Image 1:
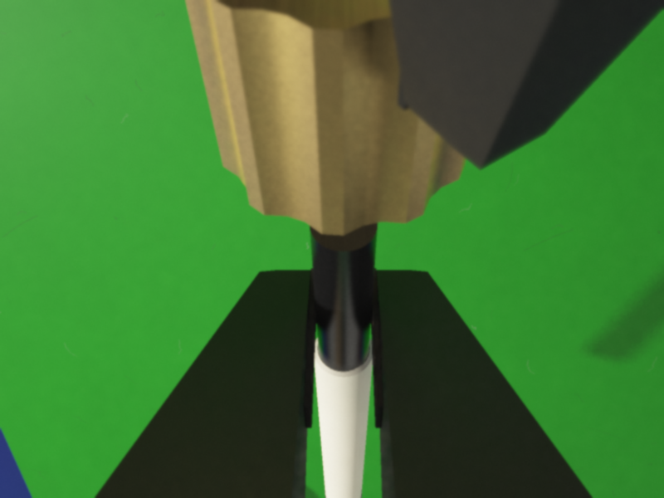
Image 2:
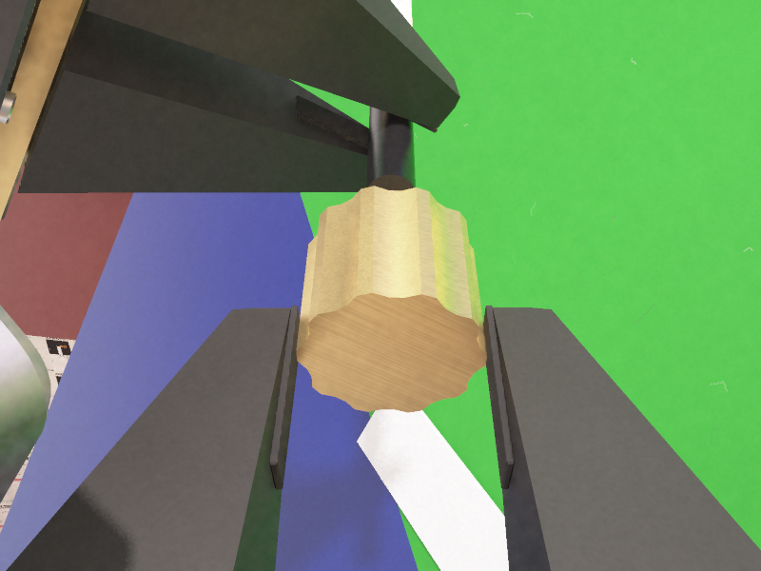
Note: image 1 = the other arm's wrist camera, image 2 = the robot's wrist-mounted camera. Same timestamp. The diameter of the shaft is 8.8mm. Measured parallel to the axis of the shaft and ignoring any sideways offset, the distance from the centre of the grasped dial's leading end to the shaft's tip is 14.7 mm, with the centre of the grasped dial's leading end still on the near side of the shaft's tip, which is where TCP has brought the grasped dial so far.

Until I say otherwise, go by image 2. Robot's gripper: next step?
It's lined up and straight, so push it straight on.
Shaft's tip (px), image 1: [343, 223]
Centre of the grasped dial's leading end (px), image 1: [343, 138]
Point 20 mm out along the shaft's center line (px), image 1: [343, 100]
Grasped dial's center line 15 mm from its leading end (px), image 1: [343, 13]
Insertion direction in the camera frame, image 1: [0.00, 0.59, 0.81]
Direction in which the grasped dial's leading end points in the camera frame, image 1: [0.00, 0.59, 0.81]
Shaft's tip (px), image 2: [391, 195]
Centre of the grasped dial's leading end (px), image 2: [391, 251]
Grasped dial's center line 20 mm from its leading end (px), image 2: [391, 346]
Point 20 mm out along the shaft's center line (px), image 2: [391, 274]
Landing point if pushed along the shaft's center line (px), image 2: [391, 195]
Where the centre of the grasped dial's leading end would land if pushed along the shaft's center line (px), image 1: [343, 223]
